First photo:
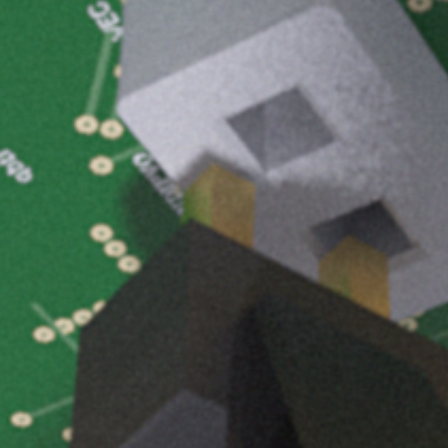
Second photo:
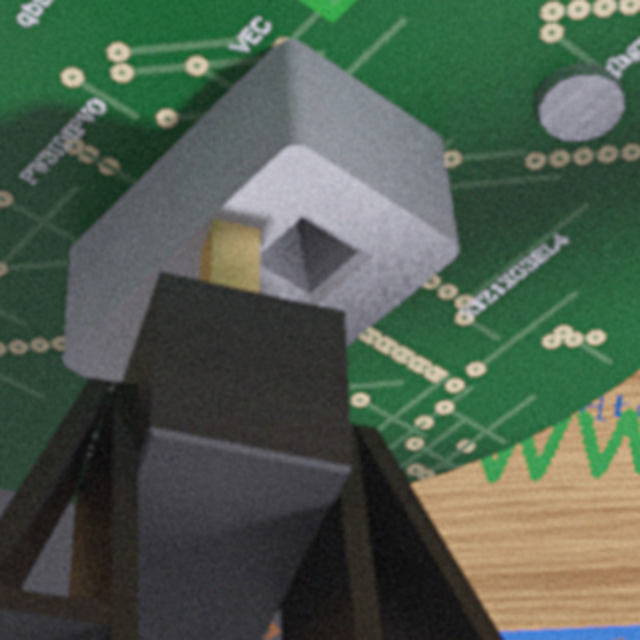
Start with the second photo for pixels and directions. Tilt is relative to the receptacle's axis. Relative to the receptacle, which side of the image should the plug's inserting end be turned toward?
Left
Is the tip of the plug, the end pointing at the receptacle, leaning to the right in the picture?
Yes
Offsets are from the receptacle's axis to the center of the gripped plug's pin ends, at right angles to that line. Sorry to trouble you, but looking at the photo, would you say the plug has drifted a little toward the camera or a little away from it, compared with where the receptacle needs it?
toward
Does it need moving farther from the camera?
Yes.
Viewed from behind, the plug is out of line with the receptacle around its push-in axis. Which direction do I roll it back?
Clockwise
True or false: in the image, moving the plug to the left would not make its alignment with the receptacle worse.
False
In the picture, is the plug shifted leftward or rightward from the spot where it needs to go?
It's shifted leftward.
